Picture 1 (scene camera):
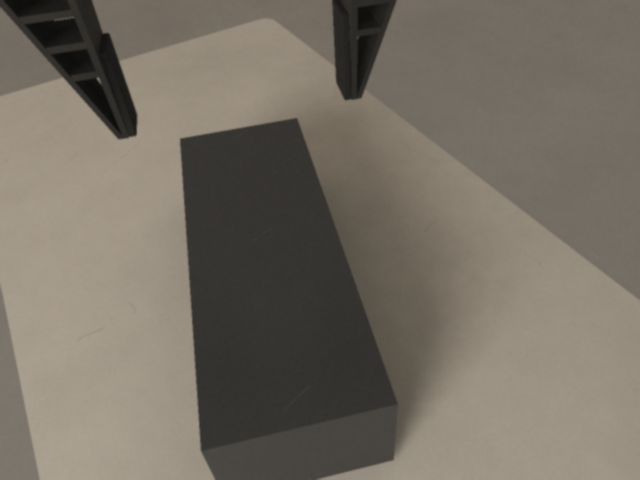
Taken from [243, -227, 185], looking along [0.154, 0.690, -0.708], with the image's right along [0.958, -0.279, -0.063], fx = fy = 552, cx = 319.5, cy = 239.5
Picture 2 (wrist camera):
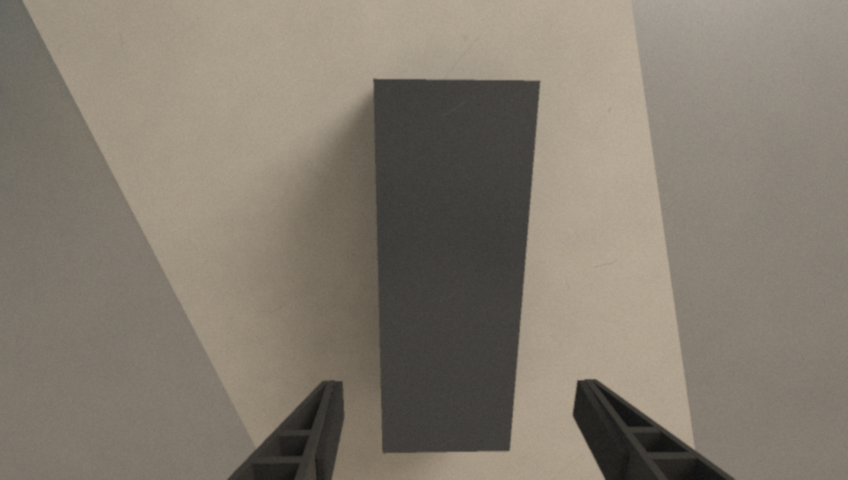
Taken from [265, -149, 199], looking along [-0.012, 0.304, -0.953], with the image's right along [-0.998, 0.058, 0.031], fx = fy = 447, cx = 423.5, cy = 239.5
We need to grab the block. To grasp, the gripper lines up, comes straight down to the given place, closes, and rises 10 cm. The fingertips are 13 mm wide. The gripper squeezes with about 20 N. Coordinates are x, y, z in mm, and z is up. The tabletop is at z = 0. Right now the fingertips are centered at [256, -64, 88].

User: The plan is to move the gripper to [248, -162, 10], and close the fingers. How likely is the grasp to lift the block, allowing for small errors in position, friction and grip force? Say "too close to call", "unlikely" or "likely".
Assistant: unlikely

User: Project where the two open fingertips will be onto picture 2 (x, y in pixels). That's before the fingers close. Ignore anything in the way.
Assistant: [365, 58] and [538, 61]

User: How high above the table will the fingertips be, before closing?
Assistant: 10 mm

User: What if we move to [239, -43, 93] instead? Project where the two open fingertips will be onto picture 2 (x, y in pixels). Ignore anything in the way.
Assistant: [406, 465] and [633, 462]

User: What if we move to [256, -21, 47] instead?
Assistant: [369, 423] and [534, 422]

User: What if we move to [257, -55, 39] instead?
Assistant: [362, 339] and [530, 339]
